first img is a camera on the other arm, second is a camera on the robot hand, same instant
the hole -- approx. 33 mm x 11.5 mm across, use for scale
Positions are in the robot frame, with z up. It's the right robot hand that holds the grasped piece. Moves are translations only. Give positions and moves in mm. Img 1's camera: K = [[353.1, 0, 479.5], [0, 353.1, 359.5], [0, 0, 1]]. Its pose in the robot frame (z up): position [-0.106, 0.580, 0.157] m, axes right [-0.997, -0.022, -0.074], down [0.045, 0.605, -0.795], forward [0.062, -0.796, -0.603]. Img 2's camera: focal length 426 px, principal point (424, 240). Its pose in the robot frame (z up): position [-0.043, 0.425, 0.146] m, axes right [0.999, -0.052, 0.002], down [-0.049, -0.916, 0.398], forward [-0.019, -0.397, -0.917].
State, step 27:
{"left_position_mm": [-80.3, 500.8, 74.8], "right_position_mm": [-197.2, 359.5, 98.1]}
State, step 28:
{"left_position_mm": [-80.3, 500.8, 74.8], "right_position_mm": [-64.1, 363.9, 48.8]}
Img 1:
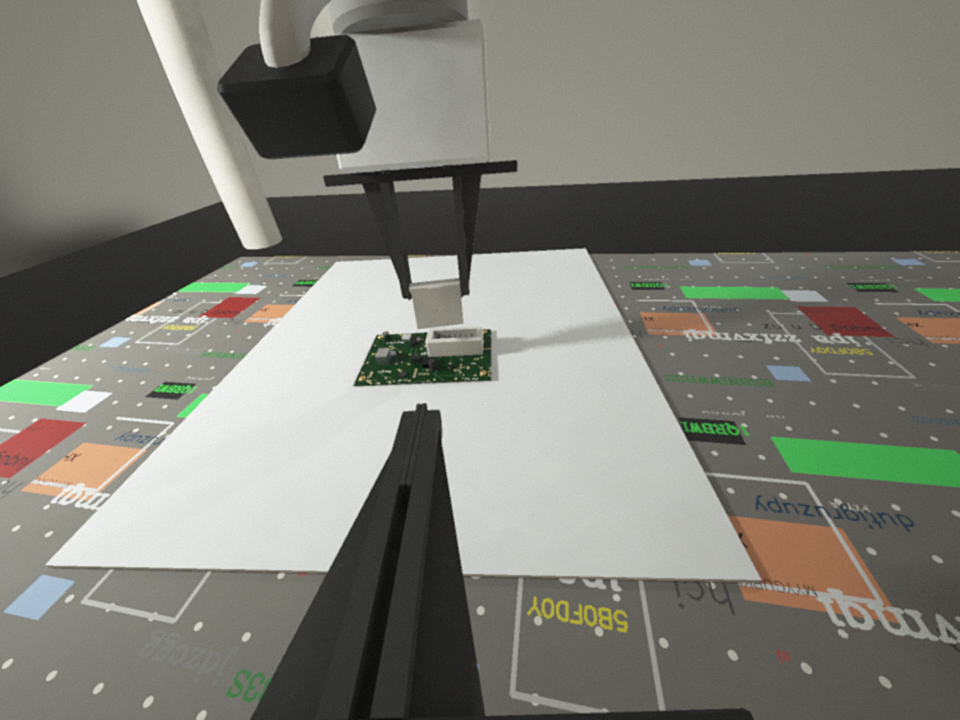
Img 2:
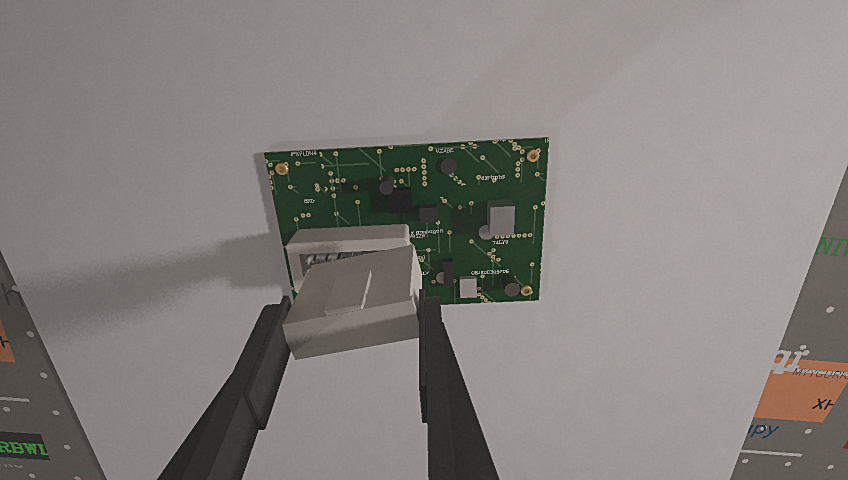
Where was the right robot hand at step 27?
[-197.2, 359.5, 98.1]
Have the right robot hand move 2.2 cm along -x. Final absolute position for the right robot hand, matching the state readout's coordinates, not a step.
[-86.1, 363.9, 48.8]
